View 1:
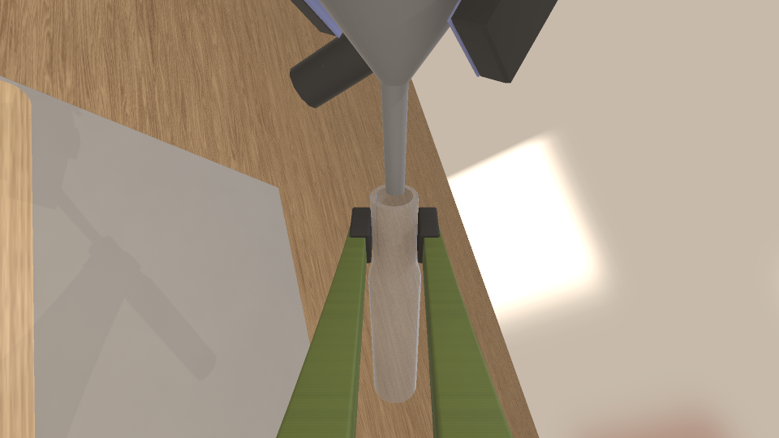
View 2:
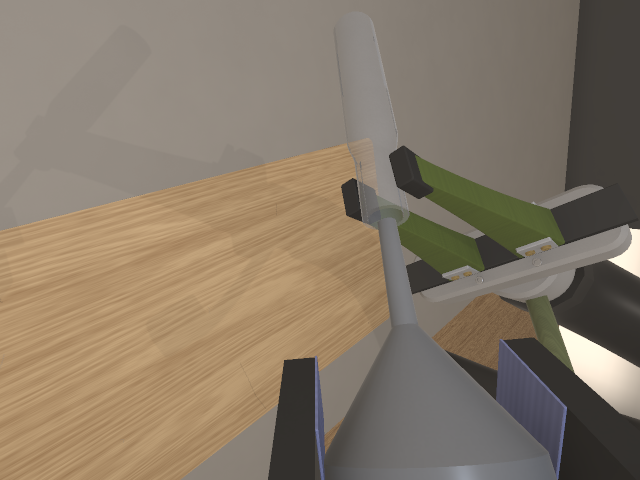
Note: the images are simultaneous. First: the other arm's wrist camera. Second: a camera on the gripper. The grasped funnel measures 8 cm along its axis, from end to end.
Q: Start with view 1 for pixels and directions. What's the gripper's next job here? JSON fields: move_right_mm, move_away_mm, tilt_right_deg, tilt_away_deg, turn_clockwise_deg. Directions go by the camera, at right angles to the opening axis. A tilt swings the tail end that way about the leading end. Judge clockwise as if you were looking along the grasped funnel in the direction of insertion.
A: {"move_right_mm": -0.2, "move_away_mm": -0.2, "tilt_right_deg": 0, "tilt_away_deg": 0, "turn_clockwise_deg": 0}
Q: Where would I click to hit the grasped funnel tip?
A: [394, 190]
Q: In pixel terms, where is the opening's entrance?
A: [394, 195]
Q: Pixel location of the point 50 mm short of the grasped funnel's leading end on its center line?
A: [394, 33]
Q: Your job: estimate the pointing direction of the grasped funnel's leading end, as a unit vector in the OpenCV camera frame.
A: [0.00, 0.80, 0.60]
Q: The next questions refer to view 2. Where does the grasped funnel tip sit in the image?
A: [386, 222]
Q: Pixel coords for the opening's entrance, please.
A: [385, 218]
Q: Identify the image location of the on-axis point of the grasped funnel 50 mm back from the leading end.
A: [412, 372]
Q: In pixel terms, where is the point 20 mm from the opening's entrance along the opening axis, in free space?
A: [394, 269]
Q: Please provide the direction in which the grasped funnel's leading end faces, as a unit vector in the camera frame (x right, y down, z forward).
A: [-0.06, -0.88, 0.47]
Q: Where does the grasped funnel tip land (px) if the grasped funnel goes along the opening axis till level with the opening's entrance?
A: [385, 217]
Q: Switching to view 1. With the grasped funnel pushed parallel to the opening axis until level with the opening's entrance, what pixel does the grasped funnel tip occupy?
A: [395, 195]
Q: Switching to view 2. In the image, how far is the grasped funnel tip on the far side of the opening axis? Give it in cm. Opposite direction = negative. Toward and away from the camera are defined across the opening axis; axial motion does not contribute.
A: -0.03
